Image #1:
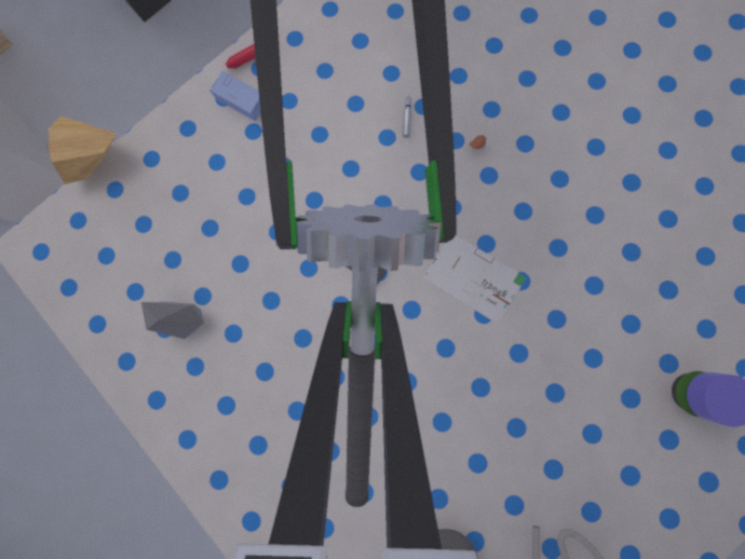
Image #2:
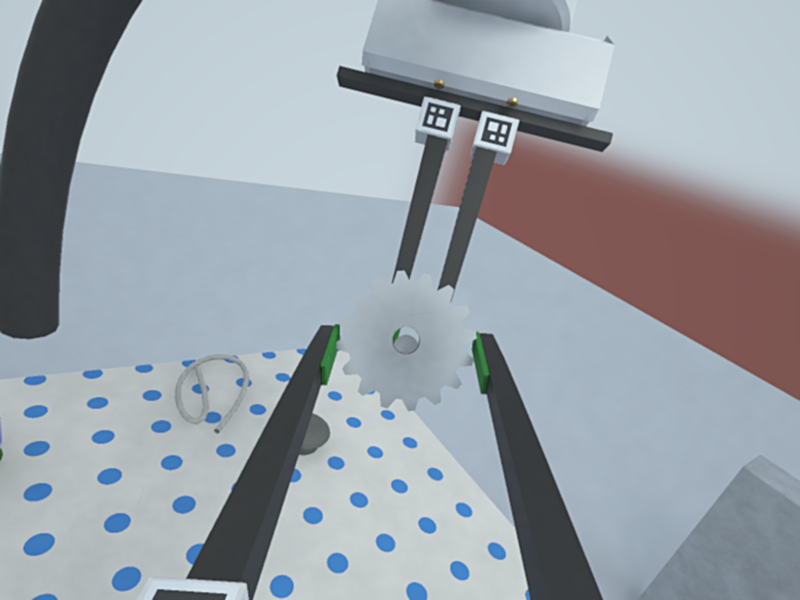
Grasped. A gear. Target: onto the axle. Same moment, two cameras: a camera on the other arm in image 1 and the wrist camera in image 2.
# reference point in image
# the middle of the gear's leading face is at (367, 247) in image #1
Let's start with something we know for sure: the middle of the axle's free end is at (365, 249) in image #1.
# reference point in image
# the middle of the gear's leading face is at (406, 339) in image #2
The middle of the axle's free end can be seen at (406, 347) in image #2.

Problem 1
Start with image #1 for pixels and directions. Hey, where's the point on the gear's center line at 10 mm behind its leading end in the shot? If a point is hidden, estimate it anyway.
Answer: (368, 219)

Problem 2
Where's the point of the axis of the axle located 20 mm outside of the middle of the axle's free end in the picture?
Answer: (367, 195)

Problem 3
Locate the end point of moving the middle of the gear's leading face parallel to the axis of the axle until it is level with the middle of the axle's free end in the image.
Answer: (367, 252)

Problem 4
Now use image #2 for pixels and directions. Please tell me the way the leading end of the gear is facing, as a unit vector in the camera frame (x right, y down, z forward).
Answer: [0.02, 0.07, 1.00]

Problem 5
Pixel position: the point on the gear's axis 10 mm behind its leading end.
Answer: (406, 340)

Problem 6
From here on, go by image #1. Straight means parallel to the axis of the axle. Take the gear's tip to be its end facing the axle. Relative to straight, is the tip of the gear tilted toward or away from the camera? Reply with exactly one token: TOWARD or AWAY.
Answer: TOWARD

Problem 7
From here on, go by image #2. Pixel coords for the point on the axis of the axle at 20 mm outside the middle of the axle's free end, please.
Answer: (406, 345)

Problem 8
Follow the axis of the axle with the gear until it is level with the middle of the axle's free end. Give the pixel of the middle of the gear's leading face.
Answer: (406, 340)

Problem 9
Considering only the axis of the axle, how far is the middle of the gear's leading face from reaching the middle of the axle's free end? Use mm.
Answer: 1.9 mm

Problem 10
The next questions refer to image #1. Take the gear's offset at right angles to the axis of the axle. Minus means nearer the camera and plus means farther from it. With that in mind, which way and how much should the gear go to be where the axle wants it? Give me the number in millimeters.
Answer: +2.5 mm
